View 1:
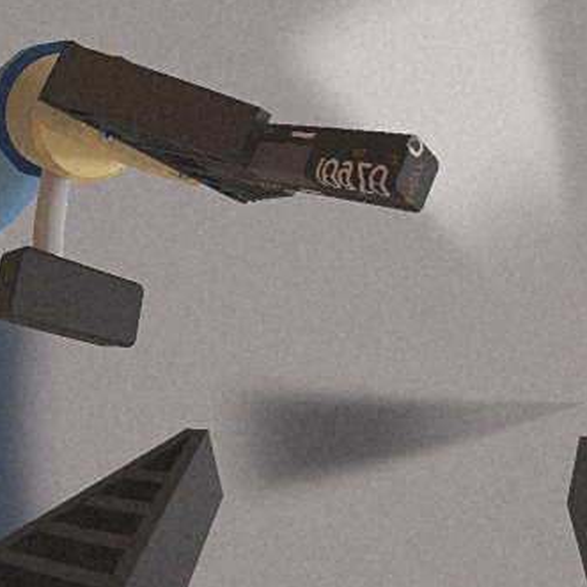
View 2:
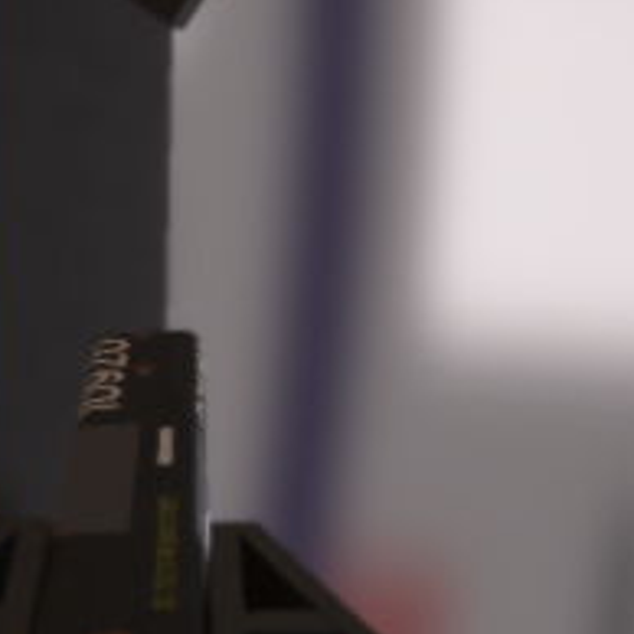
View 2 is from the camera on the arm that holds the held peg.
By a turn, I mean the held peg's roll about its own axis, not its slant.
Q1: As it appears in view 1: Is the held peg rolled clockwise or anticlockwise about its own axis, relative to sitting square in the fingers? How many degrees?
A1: 5° clockwise
